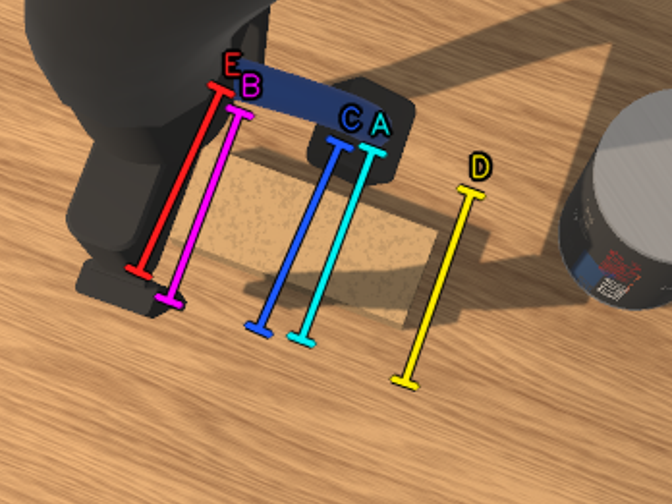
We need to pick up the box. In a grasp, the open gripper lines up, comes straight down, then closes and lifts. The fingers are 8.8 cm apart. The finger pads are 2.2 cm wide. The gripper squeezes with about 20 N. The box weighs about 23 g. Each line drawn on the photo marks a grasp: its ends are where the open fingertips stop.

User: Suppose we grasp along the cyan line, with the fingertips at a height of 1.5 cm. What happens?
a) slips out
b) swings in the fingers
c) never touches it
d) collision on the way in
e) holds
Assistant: e
